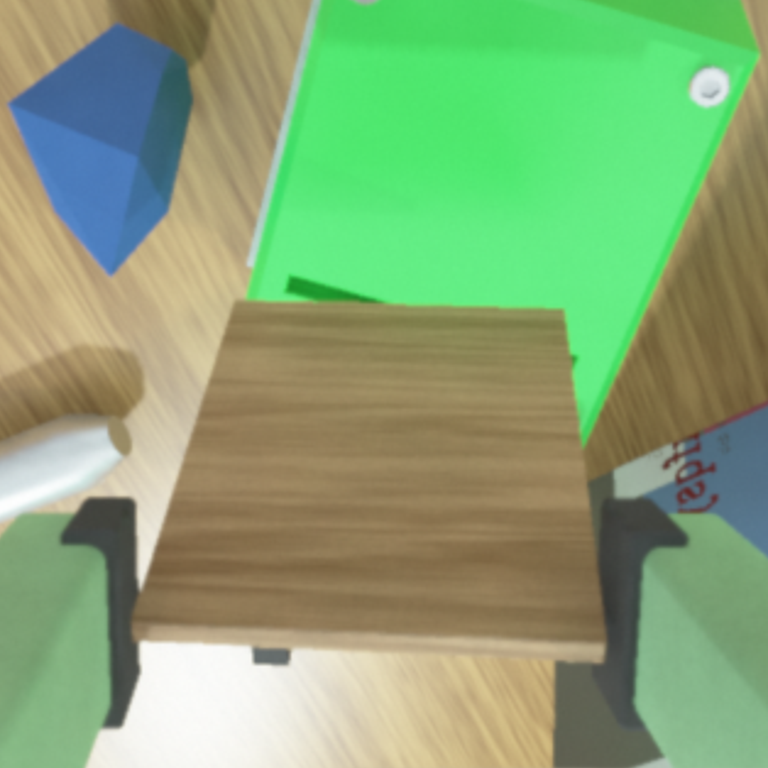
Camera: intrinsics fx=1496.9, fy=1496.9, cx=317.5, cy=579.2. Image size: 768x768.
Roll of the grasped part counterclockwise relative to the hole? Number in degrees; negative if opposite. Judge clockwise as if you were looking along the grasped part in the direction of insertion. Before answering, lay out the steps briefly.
Across its leading end, its midline runs from (235, 306) to (564, 315)
Matched to the hole, that would run from (239, 266) to (554, 355)
So it's rolled about 15° counterclockwise
So: 15
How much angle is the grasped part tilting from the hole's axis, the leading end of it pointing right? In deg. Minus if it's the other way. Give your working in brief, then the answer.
Leading end at (398, 311)
50 mm back along its center line: (380, 486)
If it were straight, that would be at (372, 513)
The difference has a component of 6.1 px right
At about 8.51 px/mm, that's 6.1 / 8.51 = 0.7 mm
Its rear end leans asin(0.7 / 50) = 1° that way, so its leading end points left
So: -1
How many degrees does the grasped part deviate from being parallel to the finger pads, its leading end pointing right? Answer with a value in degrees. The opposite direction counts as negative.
5
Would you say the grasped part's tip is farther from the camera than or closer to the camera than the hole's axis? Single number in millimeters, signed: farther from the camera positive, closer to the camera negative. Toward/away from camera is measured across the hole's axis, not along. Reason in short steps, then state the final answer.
Leading end at (398, 311), hole at (432, 324)
Gap along the axis ≈ 20.8 mm
Pushed straight in, it lands at (406, 247)
Its miss has a component of 74.7 px closer to the camera
Scale that way ≈ 5.74 px/mm
Offset = 74.7 / 5.74 = 13.0 mm
So: -13.0
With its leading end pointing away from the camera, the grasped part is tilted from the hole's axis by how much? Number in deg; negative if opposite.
4
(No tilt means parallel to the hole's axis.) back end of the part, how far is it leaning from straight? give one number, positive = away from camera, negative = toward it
-4°
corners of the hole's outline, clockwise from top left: (289, 274), (578, 356), (571, 373), (284, 292)
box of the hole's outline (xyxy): [284, 274, 578, 373]
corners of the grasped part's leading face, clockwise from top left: (234, 298), (564, 307), (563, 323), (235, 314)
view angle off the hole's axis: 29°
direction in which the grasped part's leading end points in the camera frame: [0.09, -0.56, 0.83]
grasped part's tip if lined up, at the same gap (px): (425, 392)
